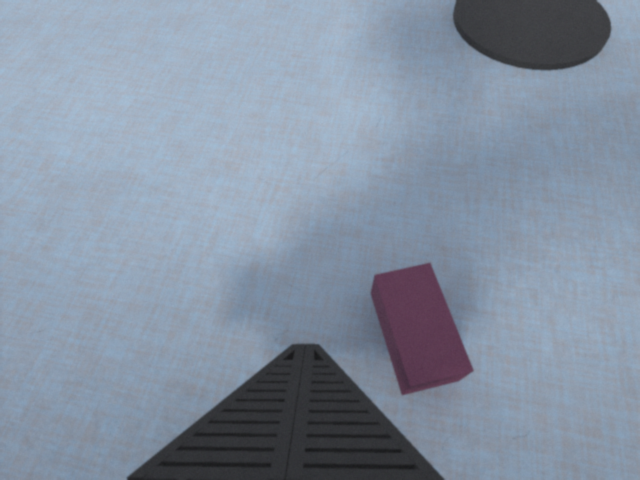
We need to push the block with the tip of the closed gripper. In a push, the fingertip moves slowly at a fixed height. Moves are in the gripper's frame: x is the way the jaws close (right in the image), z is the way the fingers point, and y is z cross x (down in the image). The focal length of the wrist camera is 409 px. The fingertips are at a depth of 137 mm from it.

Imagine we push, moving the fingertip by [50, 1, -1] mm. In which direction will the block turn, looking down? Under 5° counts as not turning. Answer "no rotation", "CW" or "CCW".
CCW

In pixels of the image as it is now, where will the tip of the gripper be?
[456, 360]
